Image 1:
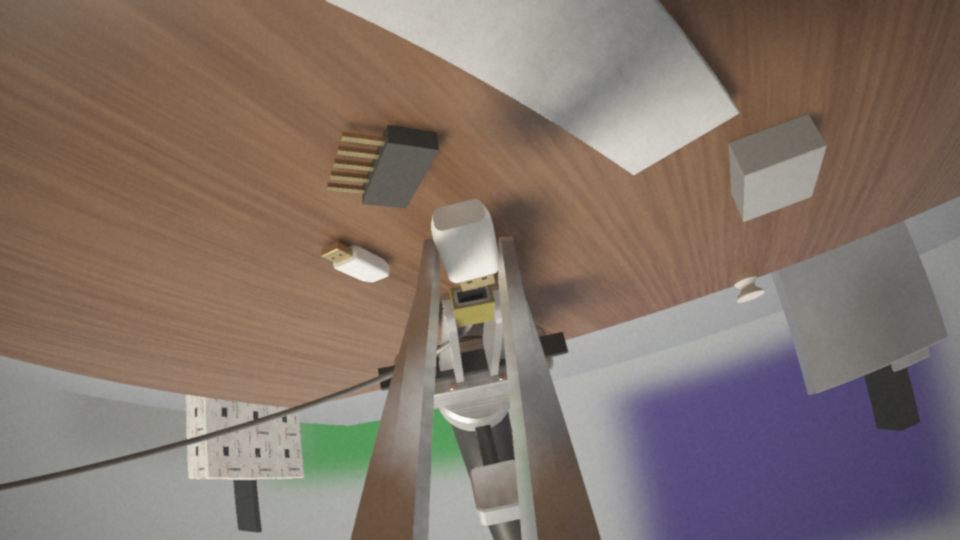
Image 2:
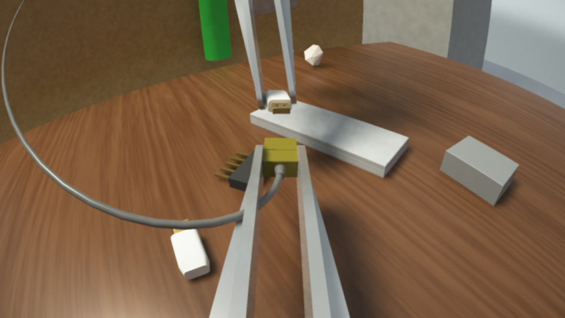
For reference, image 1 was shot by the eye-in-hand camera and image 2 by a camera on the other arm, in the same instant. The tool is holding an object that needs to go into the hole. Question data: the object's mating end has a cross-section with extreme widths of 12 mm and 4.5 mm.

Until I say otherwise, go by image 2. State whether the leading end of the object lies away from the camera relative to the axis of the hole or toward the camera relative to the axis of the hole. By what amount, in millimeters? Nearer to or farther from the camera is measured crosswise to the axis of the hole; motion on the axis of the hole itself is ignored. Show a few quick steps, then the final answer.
Image 2: tip at (281, 110), hole at (280, 145)
Image 1: tip at (477, 282), hole at (472, 295)
Let g be the gap along the axis, d the offset away from image 2's camera, and s the offset to the right in image 2
s ≈ 0.8 mm
In image 2 it looks 23.3 mm out along the axis: 0.51 g - 0.86 d = 23.3
In image 1 it looks 4.6 mm out along the axis: 0.37 g + 0.92 d + 0.16 s = 4.6
Solving: g = 32.1 mm, d = -8.1 mm
So: Toward, 8.1 mm
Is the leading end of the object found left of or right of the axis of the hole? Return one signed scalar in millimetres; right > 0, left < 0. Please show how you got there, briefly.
Tip at (281, 110), hole at (280, 145)
Gap along the axis ≈ 32.1 mm
Pushed straight in, it lands at (281, 133)
Its miss has a component of 1.3 px right
Scale that way ≈ 1.73 px/mm
Offset = 1.3 / 1.73 = 0.8 mm
So: 0.8
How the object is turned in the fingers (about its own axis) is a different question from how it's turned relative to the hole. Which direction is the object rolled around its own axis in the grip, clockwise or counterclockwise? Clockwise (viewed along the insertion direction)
Counterclockwise
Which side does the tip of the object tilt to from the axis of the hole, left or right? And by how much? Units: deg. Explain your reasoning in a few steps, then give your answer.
Tip at (281, 110)
30 mm back along its center line: (277, 98)
If it were straight, that would be at (281, 95)
The difference has a component of 4.6 px left
At about 1.29 px/mm, that's 4.6 / 1.29 = 3.6 mm
Its rear end leans asin(3.6 / 30) = 7° that way, so its tip points right
So: Right, 7 deg
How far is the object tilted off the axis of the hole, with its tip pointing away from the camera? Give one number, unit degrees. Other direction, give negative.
-5
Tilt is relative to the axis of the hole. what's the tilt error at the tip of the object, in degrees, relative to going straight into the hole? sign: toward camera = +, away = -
+5°
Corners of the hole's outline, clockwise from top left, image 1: (456, 292), (485, 286), (488, 298), (458, 303)
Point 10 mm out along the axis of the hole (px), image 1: (471, 286)
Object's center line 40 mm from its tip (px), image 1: (459, 218)
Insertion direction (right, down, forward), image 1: [-0.01, 0.42, 0.91]
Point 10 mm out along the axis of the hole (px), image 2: (280, 137)
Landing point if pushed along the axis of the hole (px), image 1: (477, 312)
